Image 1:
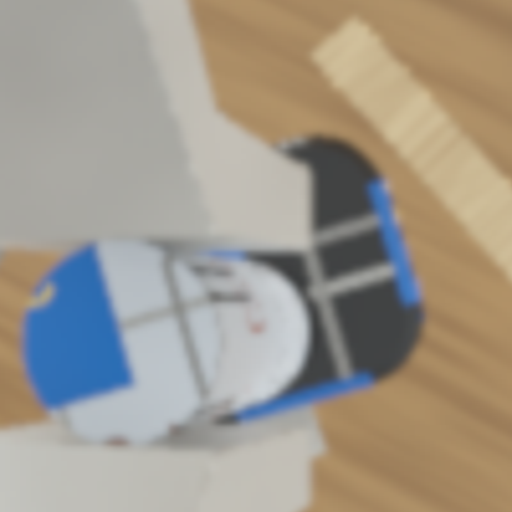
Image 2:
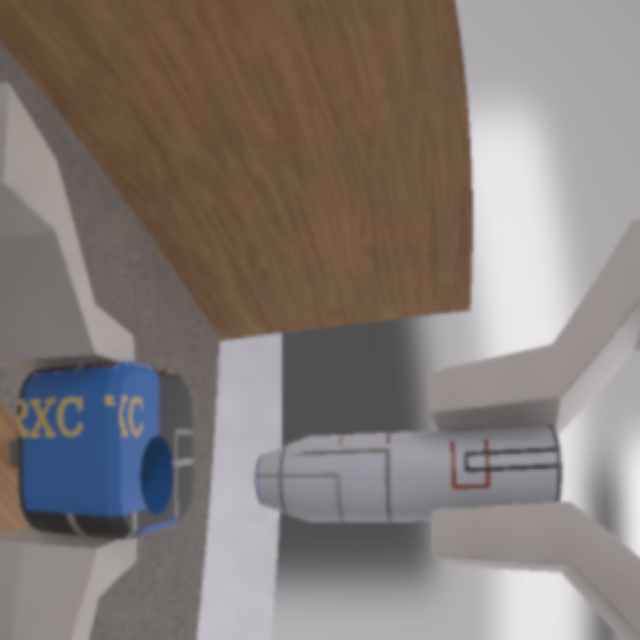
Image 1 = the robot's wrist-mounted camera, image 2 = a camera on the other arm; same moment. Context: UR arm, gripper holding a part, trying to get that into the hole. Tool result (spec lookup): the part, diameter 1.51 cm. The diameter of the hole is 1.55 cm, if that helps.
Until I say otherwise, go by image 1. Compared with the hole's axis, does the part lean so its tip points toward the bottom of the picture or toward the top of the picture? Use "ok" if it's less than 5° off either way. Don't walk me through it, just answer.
ok
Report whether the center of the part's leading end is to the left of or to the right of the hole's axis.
Right
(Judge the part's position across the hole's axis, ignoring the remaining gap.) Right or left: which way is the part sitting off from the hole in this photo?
right
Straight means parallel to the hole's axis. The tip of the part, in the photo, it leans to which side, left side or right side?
right
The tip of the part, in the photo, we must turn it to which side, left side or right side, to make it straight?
left
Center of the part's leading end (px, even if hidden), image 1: [251, 331]
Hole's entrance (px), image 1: [258, 325]
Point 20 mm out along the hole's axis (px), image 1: [232, 330]
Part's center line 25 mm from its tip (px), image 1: [202, 335]
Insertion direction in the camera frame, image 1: [0.14, -0.01, 0.99]
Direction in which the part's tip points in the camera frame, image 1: [0.18, 0.00, 0.98]
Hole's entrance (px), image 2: [158, 475]
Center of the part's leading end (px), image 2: [262, 479]
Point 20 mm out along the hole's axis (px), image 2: [257, 476]
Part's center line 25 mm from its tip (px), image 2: [398, 476]
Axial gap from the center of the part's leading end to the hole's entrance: 20.4 mm
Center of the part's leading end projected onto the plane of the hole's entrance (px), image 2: [162, 478]
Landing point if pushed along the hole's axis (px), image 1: [275, 326]
